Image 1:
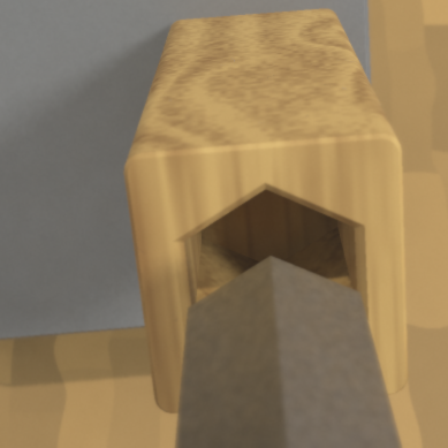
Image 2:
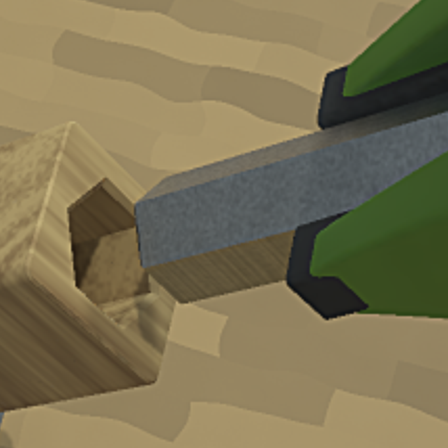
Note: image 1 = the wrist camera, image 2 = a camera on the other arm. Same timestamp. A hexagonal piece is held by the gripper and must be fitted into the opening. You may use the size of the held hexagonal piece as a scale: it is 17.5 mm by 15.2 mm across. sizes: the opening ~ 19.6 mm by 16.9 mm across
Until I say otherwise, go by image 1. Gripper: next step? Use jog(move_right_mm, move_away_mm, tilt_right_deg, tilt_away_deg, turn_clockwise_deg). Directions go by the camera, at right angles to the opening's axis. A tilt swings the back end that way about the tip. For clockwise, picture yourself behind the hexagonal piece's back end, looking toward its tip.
jog(0.0, -0.6, 0, 0, 0)
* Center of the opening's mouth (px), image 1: (273, 282)
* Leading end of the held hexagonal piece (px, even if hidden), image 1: (277, 335)
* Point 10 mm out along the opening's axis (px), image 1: (277, 340)
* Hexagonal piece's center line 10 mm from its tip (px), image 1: (283, 407)
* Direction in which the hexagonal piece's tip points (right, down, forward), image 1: [-0.06, -0.30, 0.95]
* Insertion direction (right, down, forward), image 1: [-0.05, -0.30, 0.95]
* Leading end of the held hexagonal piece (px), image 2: (165, 242)
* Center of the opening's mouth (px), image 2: (114, 253)
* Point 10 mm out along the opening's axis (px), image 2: (173, 237)
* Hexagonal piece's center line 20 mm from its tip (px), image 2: (294, 208)
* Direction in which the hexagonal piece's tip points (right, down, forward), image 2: [-0.71, 0.18, 0.68]
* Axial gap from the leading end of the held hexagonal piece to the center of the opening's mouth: 8 mm
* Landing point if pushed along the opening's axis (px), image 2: (117, 255)
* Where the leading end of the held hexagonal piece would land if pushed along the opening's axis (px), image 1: (273, 287)
